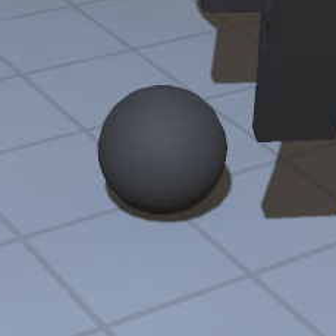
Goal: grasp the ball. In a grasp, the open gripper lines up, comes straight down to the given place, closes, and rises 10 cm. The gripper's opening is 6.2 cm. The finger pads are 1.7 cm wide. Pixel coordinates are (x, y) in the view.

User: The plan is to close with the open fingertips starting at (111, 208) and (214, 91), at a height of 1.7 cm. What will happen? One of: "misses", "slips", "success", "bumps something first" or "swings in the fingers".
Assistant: success
